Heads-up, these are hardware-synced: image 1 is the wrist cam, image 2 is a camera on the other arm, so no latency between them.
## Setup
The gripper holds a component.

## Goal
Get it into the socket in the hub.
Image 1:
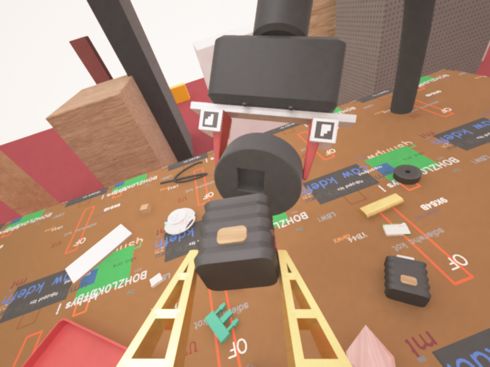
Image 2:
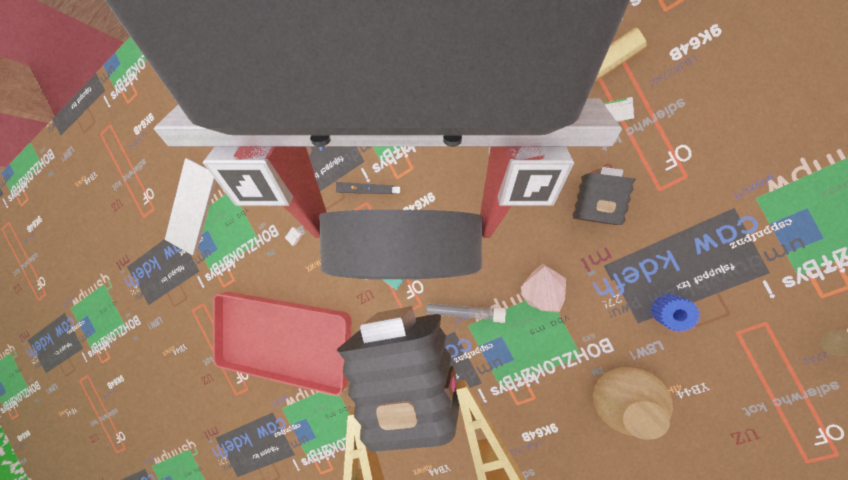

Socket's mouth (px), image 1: (250, 181)
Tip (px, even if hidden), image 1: (239, 205)
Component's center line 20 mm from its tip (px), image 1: (239, 229)
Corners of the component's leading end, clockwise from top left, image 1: (224, 198), (249, 194), (254, 212), (230, 215)
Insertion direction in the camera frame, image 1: [0.24, -0.62, 0.74]
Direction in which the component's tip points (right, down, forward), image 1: [0.00, -0.64, 0.77]
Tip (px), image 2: (387, 314)
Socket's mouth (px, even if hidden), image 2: (392, 270)
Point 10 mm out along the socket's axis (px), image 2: (392, 294)
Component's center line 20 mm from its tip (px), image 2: (398, 359)
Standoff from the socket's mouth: 20.0 mm
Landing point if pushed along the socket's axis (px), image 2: (387, 268)
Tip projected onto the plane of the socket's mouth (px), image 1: (246, 187)
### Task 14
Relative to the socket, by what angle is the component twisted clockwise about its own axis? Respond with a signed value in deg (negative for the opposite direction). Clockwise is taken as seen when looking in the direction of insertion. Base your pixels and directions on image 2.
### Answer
-11
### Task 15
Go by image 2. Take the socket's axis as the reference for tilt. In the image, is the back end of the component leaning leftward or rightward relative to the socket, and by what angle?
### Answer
Rightward, 13°
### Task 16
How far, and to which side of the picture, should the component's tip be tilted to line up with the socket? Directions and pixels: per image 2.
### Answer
13° to the right
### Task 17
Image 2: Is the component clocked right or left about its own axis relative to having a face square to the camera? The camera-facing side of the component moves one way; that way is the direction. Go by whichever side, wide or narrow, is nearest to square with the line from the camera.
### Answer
Left
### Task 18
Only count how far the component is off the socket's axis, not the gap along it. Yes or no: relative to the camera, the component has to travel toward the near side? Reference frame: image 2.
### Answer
Yes
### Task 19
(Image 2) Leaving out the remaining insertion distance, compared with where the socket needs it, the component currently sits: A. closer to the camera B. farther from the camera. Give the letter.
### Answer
B
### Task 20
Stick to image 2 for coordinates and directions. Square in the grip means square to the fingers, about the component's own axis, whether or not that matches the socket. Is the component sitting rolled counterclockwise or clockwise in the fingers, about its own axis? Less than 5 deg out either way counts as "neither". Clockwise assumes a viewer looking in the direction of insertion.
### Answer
Counterclockwise
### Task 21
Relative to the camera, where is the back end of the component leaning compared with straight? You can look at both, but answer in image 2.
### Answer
Toward the camera
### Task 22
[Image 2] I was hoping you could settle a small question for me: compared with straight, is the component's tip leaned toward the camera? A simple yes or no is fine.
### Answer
No
